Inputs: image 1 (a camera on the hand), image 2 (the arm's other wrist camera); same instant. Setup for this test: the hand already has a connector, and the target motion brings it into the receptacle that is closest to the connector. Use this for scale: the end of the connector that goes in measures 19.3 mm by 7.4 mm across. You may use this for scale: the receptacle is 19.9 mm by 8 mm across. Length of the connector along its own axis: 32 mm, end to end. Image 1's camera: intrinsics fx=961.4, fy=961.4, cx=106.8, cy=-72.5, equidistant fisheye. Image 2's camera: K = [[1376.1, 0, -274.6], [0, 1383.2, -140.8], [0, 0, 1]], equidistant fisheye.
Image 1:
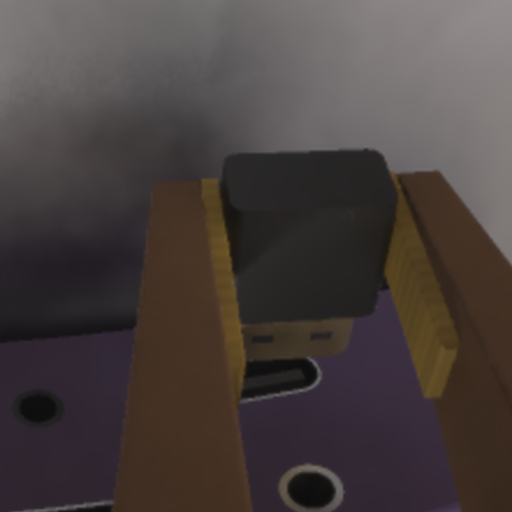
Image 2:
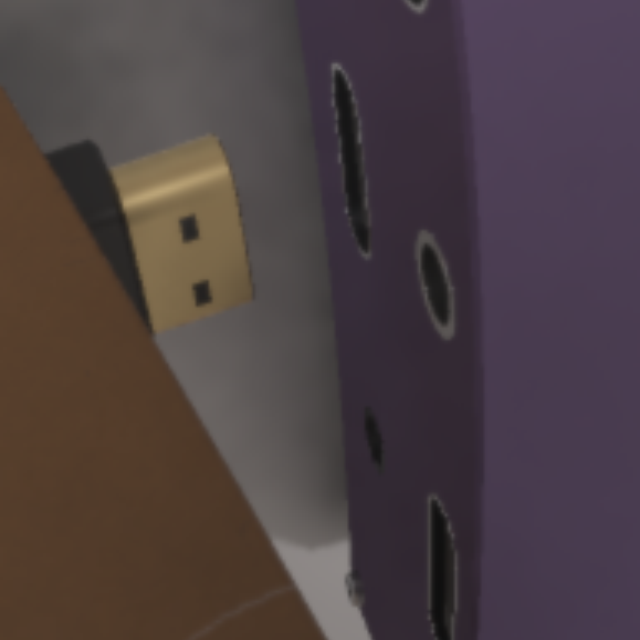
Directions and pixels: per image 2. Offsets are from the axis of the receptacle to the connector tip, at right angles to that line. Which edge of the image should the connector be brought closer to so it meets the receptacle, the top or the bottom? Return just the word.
top
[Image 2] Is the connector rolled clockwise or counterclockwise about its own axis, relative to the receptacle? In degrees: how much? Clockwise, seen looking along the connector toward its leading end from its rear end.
12° clockwise
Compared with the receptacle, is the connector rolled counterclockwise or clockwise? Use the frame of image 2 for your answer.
Clockwise
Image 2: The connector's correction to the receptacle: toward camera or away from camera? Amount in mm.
Away from camera, 4 mm.
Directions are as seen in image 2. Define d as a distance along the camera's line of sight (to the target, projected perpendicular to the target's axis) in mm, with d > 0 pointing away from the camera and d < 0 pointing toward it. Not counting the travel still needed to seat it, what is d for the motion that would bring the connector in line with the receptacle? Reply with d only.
4
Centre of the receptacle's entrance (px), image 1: [259, 378]
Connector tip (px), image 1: [284, 341]
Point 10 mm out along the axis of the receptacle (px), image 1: [268, 335]
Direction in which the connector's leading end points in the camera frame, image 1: [0.00, 0.91, 0.41]
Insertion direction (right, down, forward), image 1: [-0.05, 0.93, 0.36]
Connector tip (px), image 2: [235, 219]
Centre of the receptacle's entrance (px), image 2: [352, 162]
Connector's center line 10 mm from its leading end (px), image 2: [134, 253]
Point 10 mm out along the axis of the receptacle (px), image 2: [256, 189]
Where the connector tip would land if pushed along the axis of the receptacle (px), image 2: [367, 182]
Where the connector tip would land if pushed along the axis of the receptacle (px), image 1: [270, 399]
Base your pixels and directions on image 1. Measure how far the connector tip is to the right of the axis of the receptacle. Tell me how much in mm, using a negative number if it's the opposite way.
3
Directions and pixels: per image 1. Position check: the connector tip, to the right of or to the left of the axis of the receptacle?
Right
